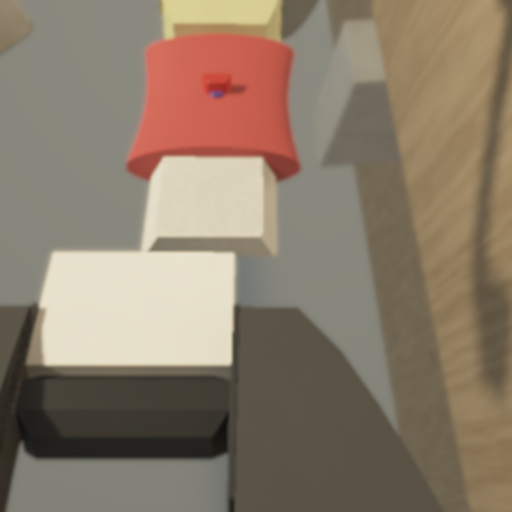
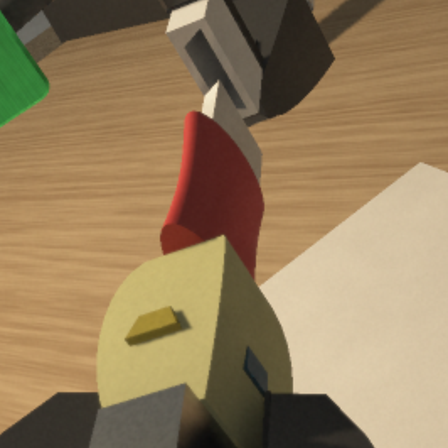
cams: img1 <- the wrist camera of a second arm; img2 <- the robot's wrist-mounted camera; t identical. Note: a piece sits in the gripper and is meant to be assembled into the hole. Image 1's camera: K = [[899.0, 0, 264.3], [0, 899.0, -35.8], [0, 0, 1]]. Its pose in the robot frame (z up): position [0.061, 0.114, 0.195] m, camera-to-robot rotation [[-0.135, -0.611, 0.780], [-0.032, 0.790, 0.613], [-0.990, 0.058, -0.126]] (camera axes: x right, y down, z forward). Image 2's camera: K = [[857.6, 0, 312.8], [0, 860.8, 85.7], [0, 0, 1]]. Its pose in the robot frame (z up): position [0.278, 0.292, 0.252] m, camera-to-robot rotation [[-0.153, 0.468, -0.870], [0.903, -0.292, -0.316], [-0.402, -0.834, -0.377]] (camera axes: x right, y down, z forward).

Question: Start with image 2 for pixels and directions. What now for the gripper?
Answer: Move the piece 5.0 mm left and 6.6 mm to the near side. Then guide it straight in.
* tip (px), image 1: (208, 246)
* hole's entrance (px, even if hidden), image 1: (145, 273)
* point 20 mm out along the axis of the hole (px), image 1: (159, 167)
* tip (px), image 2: (232, 119)
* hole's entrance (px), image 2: (213, 74)
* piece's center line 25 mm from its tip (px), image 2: (221, 201)
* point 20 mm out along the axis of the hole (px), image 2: (203, 133)
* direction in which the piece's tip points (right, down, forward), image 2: [0.00, -0.54, 0.84]
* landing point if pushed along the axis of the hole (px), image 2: (233, 105)
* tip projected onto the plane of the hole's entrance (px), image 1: (207, 275)
